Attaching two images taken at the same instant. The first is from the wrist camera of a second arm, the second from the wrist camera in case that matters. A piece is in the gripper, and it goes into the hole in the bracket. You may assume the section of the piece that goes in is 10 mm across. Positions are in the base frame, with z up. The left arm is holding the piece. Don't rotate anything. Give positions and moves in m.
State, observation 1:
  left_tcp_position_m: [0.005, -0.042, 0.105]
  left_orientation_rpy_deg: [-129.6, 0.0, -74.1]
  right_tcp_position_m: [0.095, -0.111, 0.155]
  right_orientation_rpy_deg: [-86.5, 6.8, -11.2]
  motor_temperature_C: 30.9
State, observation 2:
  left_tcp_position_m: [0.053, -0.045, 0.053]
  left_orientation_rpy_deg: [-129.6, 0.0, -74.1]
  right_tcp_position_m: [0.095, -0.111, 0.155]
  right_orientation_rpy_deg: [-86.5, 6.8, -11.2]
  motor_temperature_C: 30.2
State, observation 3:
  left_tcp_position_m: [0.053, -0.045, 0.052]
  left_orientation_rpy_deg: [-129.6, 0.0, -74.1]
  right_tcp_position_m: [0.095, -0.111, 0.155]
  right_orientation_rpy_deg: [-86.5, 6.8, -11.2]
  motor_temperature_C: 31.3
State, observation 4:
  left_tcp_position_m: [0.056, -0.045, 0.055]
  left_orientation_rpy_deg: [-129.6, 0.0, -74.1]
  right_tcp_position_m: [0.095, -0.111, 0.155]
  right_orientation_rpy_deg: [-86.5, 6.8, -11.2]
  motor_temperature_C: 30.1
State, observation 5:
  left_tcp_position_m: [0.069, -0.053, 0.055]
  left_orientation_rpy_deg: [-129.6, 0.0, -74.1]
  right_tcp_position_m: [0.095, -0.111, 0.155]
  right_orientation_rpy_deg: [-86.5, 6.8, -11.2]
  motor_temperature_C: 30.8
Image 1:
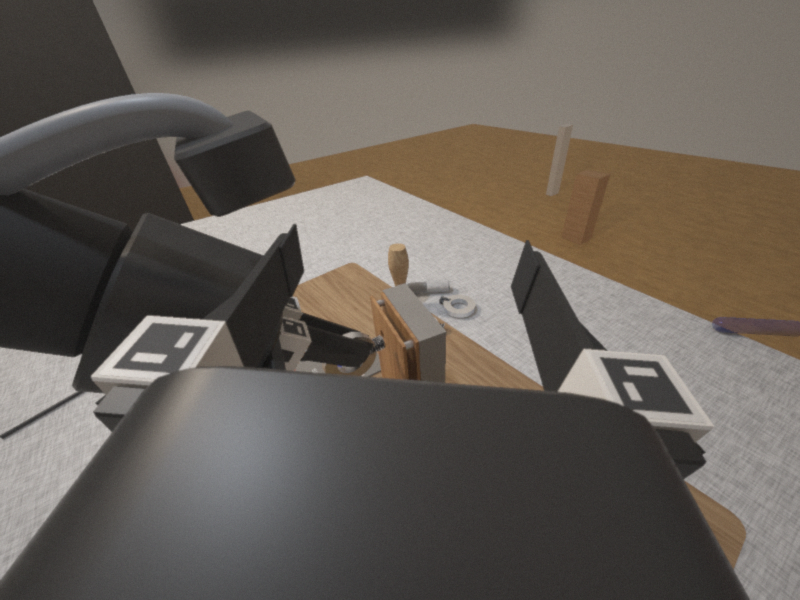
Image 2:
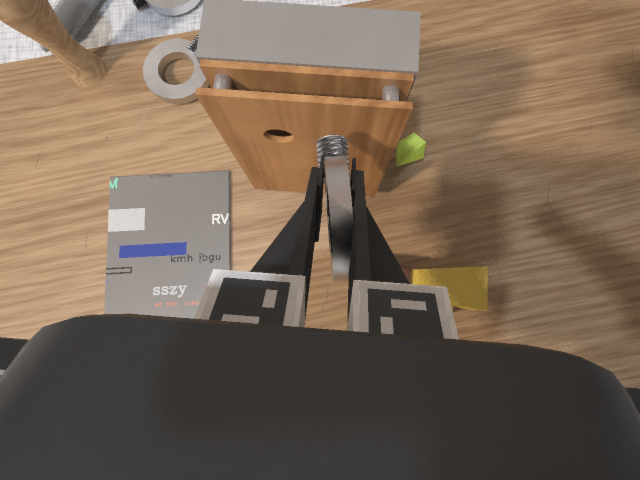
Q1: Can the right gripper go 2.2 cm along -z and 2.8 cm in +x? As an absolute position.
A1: [0.123, -0.111, 0.133]
